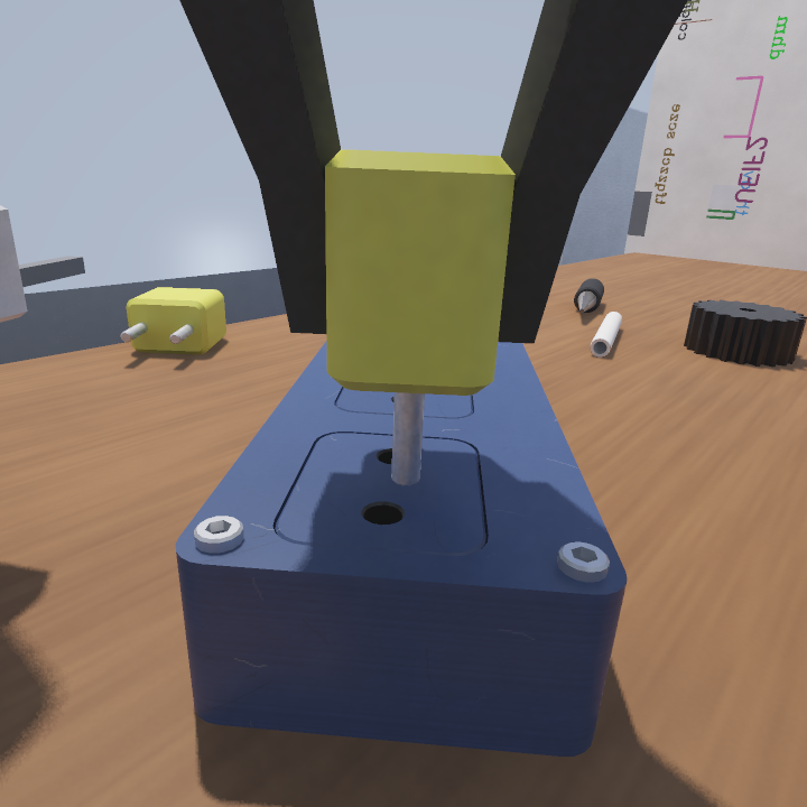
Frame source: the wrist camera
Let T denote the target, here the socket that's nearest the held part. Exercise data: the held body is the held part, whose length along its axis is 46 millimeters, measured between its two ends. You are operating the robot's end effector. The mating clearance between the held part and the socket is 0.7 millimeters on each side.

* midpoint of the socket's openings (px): (389, 481)
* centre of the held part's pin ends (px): (406, 452)
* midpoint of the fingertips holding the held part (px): (413, 310)
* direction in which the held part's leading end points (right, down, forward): [-0.04, 0.93, 0.38]
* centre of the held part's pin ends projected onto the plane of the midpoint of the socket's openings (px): (406, 469)
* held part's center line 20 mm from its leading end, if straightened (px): (412, 336)
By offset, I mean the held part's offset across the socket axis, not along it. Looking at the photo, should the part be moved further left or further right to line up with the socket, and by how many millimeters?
Further left, 2.7 mm
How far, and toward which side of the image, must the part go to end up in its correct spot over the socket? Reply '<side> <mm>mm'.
left 2.7mm
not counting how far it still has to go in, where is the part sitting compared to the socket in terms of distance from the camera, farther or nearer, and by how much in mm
farther, 4.5 mm
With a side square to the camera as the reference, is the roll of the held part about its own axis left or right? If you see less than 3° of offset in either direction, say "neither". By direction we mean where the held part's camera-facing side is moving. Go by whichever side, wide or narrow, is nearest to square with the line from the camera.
neither
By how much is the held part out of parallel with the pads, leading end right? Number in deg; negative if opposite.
0.0
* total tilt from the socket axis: 1.1°
